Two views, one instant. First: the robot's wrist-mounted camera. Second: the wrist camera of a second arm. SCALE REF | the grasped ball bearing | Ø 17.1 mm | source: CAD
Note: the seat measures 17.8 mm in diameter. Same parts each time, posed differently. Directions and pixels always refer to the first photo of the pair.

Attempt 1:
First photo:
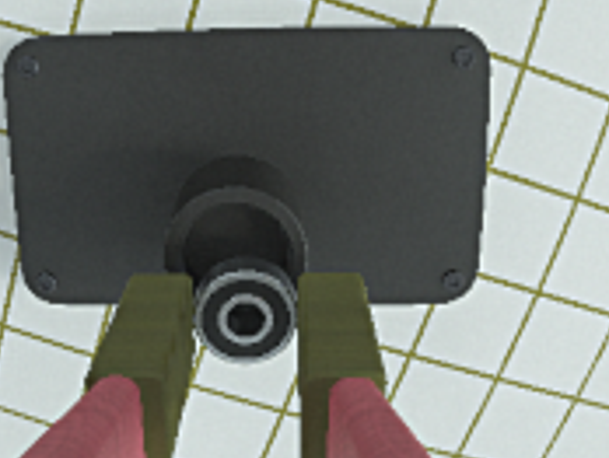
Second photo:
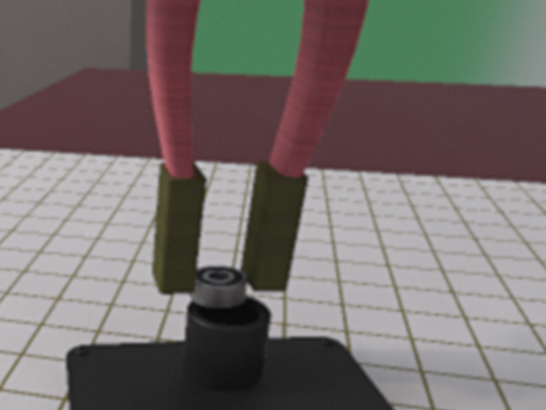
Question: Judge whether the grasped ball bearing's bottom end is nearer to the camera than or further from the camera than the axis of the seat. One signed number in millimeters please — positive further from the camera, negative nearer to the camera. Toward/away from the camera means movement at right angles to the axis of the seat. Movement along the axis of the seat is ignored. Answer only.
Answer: 7.7
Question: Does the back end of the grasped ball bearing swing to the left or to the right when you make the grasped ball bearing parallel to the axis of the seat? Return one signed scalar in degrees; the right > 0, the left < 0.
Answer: -1.5
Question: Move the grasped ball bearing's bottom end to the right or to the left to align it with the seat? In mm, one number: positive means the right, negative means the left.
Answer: -2.3
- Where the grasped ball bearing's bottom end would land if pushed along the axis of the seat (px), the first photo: (245, 301)
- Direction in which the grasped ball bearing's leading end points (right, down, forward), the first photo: [0.13, -0.28, 0.95]

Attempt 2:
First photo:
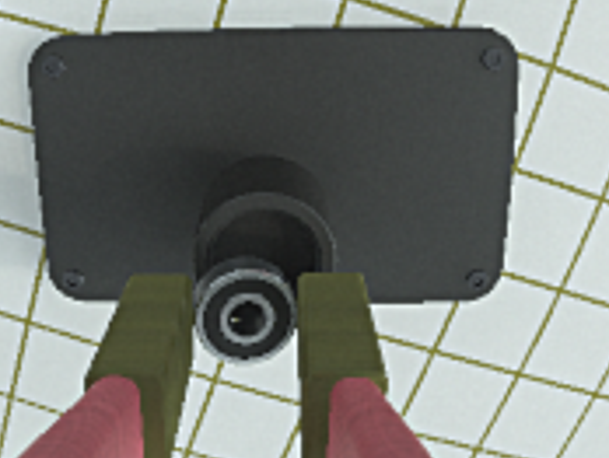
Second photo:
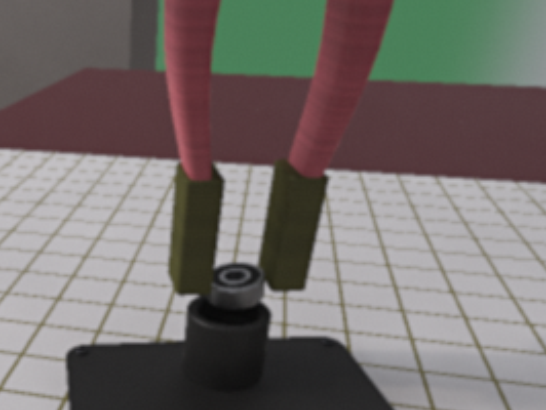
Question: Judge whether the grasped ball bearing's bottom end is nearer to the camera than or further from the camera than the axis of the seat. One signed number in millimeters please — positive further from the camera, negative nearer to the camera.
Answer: 7.2
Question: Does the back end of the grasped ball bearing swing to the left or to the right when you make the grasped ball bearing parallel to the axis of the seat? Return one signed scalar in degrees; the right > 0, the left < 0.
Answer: -8.9
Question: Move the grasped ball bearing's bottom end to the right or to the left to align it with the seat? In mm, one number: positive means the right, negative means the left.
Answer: 3.1
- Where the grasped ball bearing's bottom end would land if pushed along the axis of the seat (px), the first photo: (243, 300)
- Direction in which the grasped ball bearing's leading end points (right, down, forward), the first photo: [0.01, -0.24, 0.97]

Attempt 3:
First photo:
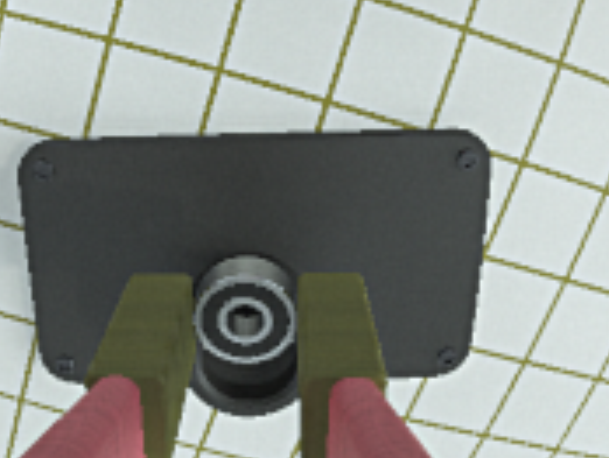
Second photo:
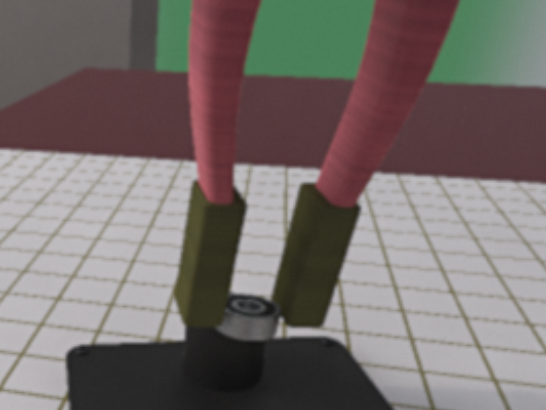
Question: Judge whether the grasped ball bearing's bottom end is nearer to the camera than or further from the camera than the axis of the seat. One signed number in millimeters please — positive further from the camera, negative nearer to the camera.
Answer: -14.0
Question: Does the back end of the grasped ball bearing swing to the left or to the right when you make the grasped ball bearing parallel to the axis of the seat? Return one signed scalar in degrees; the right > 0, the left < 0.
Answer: 3.4
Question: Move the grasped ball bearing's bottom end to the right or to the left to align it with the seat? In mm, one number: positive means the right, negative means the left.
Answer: 0.2
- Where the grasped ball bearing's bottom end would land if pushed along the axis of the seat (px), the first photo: (246, 295)
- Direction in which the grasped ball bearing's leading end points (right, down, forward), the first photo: [0.16, -0.38, 0.91]

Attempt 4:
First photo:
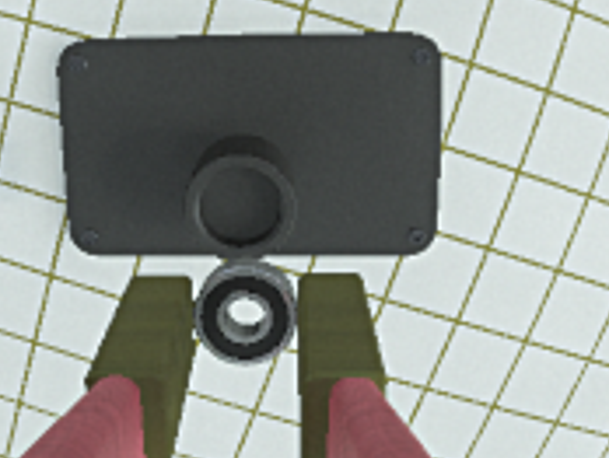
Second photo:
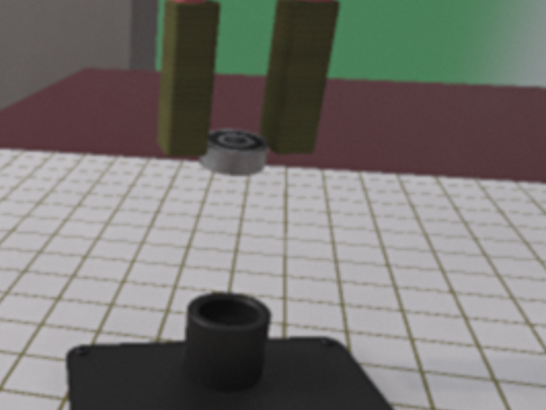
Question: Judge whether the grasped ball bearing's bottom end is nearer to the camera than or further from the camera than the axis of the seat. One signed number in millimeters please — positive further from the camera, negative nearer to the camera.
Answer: 3.5
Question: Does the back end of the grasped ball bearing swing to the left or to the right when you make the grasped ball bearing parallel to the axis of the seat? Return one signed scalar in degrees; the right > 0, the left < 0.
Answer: 2.3
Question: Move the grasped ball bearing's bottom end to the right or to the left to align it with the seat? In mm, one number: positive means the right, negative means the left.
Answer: -3.5
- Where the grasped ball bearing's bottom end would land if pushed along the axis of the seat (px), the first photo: (253, 227)
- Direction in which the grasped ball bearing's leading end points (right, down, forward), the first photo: [0.20, -0.16, 0.97]

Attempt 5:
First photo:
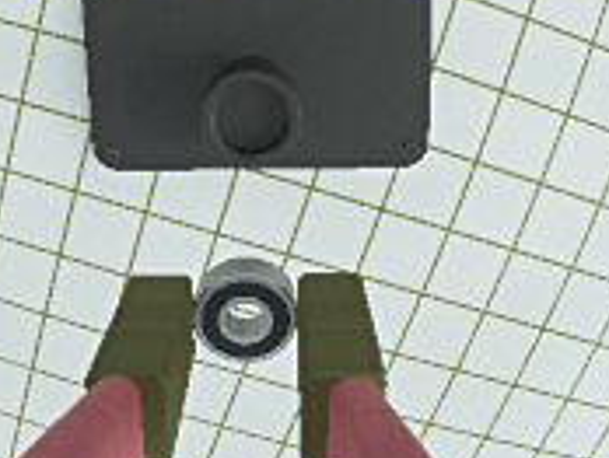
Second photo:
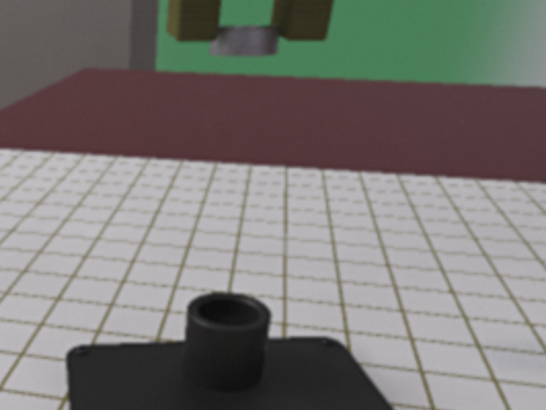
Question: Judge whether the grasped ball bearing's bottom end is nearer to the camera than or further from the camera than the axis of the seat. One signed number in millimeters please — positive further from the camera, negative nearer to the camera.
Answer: 14.4
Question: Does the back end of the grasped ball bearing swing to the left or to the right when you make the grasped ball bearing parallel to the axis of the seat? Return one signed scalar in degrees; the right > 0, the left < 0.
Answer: -0.7
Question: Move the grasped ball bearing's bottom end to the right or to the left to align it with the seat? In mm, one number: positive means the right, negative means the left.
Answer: -1.2
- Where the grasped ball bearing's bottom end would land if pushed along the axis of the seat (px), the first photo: (252, 178)
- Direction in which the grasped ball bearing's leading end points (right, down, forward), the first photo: [0.15, -0.35, 0.92]

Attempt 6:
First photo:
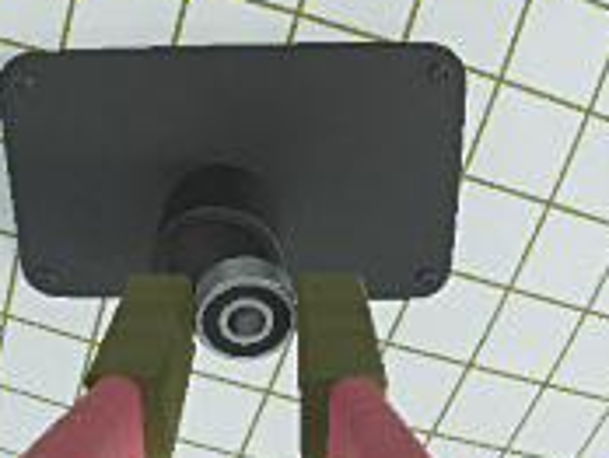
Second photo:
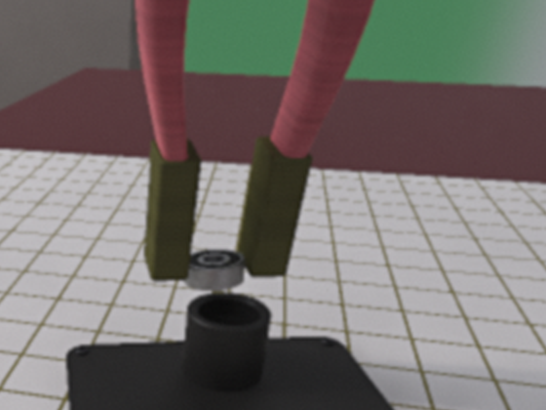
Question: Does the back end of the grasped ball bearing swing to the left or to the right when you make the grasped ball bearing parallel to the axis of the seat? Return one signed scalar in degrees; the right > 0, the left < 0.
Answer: -5.8
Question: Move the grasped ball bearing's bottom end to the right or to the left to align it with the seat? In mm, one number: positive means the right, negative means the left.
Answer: -5.4
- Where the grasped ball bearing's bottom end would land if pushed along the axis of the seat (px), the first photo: (246, 272)
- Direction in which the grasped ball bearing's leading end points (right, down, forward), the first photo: [0.06, -0.43, 0.90]
